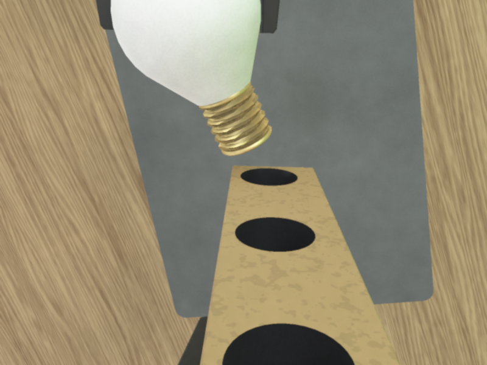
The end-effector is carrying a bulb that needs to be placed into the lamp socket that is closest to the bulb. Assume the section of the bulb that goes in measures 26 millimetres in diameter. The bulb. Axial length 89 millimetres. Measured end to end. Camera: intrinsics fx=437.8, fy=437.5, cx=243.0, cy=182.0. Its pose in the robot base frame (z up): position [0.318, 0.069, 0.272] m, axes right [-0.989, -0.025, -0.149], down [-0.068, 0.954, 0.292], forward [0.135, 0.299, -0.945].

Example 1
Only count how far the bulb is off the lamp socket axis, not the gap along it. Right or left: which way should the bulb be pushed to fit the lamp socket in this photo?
It should be pushed to the right.
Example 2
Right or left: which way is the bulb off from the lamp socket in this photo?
It's off to the left.
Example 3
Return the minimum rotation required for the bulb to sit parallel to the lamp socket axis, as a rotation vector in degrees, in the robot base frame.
[13, -1, -23]
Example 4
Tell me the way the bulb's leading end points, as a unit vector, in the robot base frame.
[-0.39, 0.89, -0.24]
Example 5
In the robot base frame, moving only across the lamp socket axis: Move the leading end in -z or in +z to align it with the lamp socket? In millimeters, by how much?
-z, 1.0 mm
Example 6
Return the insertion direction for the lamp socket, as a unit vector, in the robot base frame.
[0.00, 1.00, -0.02]
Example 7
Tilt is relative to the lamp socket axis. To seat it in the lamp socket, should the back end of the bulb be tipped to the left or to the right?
right
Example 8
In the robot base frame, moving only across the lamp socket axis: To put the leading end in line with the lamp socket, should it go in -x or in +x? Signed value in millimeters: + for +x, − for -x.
-10.7
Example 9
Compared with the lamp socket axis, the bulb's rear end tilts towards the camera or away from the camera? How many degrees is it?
towards, 10.9°
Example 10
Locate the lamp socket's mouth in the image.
(269, 176)
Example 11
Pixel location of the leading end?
(247, 141)
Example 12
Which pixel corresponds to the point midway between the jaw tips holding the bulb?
(188, 31)
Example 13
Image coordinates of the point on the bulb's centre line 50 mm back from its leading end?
(198, 38)
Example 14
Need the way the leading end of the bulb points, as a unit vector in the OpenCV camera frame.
[0.40, 0.81, 0.44]
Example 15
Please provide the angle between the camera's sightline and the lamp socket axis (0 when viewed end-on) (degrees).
72.2°
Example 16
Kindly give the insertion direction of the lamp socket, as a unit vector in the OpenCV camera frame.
[-0.02, 0.95, 0.32]
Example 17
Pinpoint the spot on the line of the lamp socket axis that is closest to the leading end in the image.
(270, 142)
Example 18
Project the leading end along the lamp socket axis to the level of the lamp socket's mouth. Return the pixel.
(246, 175)
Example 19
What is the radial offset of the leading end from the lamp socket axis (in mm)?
10.8 mm
